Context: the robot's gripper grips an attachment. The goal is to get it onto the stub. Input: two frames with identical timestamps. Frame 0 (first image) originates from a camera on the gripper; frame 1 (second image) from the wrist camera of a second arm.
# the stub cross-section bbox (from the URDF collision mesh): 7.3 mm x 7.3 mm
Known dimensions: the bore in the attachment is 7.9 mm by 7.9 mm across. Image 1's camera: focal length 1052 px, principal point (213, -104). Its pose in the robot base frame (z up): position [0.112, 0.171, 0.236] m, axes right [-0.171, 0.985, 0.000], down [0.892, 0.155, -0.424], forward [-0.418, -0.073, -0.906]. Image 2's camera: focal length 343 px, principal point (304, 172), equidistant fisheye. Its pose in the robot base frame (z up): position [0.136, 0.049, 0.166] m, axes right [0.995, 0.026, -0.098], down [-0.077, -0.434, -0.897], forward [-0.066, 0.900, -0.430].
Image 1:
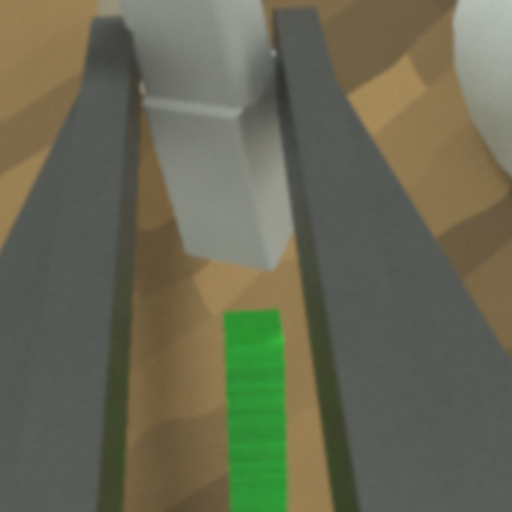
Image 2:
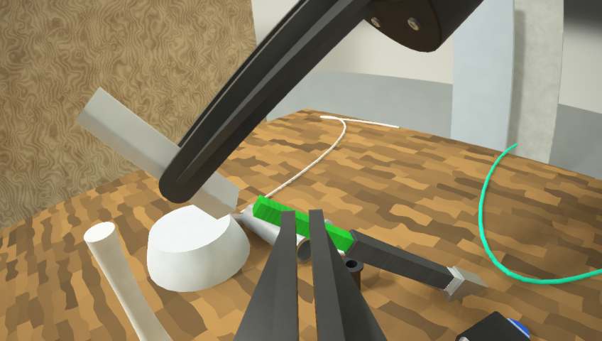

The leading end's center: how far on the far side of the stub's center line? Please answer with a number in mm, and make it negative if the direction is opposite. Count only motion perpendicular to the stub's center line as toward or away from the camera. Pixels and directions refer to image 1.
4.5

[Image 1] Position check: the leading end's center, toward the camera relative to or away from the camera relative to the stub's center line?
Away

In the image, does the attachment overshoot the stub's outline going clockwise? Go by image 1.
Yes.

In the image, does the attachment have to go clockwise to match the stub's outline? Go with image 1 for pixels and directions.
No.

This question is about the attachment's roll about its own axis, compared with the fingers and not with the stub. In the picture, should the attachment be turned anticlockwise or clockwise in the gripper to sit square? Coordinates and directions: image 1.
anticlockwise

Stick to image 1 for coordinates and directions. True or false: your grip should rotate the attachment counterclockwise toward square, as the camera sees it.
True

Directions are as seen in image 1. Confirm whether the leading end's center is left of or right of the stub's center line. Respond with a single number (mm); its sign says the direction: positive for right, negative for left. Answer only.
-0.4

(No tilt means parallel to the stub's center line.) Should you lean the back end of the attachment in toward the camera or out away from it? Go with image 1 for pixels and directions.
away

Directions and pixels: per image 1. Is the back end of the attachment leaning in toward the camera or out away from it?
toward

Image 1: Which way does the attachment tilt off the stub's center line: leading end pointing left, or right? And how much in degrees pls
Right, 9°

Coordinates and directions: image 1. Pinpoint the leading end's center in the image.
(246, 227)

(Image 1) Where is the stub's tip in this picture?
(252, 326)

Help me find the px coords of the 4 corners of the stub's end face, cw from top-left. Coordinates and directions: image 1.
(223, 311), (279, 308), (284, 343), (224, 346)

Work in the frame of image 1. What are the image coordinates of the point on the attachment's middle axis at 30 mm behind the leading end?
(199, 39)

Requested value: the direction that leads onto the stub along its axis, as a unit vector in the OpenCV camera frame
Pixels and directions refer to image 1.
[0.03, 0.98, 0.20]

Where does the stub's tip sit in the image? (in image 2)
(256, 205)

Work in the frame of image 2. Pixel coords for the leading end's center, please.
(228, 204)

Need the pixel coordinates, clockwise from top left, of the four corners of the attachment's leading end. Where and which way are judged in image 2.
(222, 197), (240, 187), (235, 211), (216, 220)

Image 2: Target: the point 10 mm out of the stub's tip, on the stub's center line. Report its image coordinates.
(235, 196)

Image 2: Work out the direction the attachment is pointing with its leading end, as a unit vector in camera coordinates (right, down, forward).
[0.63, 0.53, 0.57]

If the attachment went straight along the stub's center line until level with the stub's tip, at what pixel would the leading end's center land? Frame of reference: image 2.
(252, 213)

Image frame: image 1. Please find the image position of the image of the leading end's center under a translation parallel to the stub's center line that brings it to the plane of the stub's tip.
(249, 306)

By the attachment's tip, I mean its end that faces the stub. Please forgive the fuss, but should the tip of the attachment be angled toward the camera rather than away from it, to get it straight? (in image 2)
Yes

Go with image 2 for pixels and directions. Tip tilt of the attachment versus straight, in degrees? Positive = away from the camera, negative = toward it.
+16°
